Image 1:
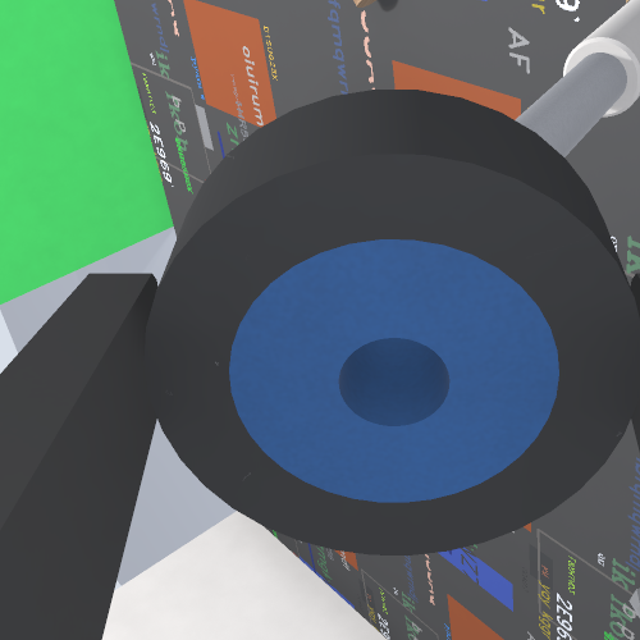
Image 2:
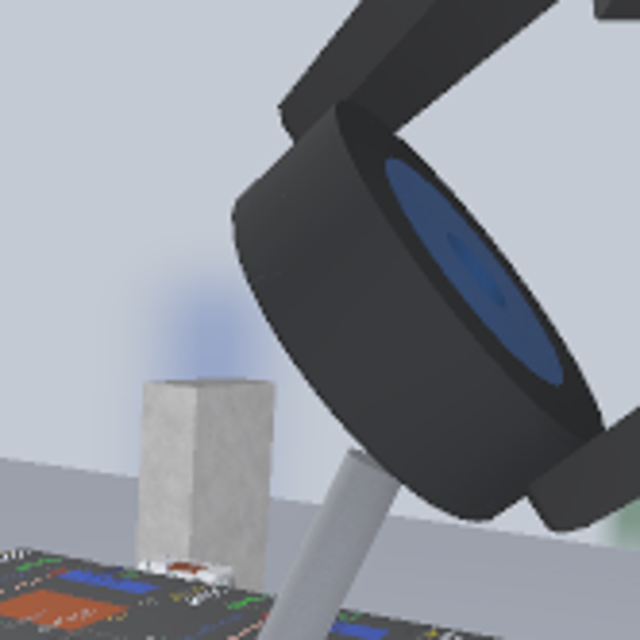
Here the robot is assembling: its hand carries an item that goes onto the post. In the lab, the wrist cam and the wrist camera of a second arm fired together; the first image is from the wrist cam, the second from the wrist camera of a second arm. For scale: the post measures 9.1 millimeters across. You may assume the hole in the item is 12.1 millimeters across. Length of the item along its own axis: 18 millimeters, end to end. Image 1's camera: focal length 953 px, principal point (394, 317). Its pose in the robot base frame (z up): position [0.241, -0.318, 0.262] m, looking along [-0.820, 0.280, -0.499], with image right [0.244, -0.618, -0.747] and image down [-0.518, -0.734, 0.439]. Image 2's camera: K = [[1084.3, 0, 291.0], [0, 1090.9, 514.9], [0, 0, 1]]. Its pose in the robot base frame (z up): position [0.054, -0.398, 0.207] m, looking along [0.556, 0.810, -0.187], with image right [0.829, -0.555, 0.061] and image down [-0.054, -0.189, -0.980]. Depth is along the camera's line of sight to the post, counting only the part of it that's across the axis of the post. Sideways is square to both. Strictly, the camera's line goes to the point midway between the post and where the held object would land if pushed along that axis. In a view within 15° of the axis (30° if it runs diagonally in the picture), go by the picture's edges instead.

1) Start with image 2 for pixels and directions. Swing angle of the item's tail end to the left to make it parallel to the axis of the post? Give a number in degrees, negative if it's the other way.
25

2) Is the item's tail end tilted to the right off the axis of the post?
yes

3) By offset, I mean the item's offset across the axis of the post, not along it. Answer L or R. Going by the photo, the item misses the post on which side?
L

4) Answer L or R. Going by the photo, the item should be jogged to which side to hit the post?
R

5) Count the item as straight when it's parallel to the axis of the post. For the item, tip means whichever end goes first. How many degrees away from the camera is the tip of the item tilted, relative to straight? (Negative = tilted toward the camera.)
12°

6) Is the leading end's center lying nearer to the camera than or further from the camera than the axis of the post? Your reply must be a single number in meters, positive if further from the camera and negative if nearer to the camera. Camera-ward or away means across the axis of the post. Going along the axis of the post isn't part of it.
-0.005

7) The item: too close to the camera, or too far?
Too close
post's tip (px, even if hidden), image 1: (474, 204)
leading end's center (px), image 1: (394, 295)
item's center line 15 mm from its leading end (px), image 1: (394, 368)
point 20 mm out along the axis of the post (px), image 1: (403, 274)
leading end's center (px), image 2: (371, 356)
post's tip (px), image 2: (376, 463)
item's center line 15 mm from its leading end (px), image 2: (459, 285)
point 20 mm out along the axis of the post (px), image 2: (440, 333)
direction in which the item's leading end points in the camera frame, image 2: [-0.72, 0.55, 0.42]
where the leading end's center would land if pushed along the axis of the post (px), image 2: (328, 448)
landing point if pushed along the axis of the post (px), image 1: (441, 248)

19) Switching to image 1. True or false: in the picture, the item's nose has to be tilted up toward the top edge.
False

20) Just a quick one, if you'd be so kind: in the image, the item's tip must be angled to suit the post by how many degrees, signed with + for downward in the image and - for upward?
+22°
